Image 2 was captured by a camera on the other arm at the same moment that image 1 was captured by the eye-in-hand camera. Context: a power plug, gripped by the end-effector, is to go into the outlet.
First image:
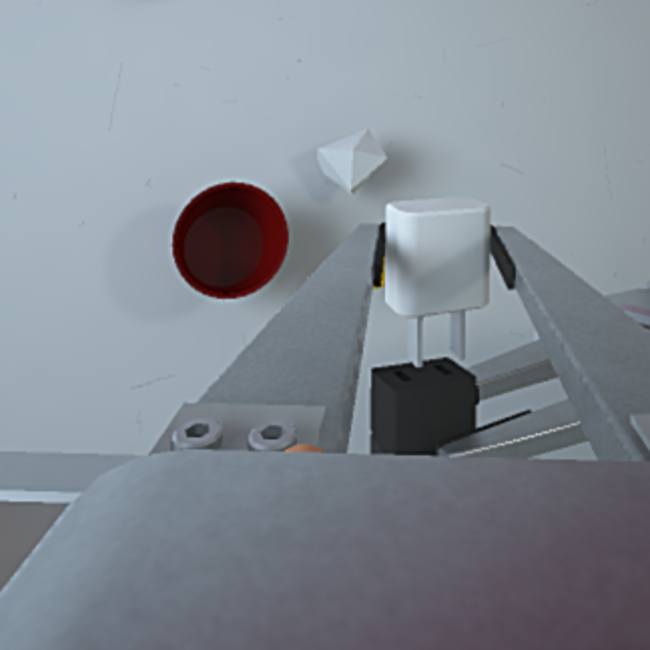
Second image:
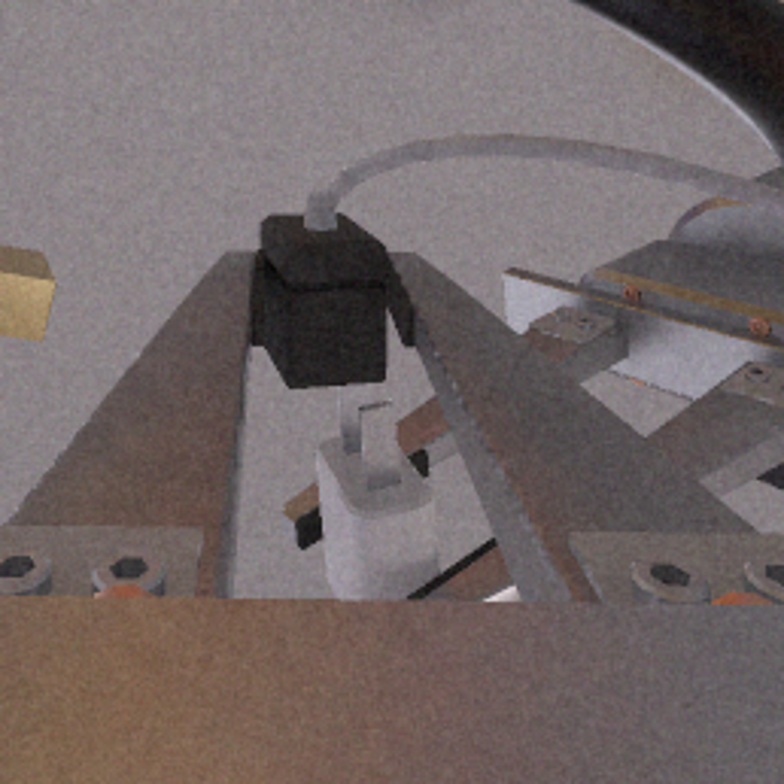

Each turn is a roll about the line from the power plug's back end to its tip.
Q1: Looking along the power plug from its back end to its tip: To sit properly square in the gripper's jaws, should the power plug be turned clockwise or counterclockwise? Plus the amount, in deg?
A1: Clockwise, 22 degrees

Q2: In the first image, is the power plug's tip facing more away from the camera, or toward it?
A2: Away

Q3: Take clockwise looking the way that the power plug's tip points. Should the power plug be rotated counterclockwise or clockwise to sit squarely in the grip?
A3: Clockwise
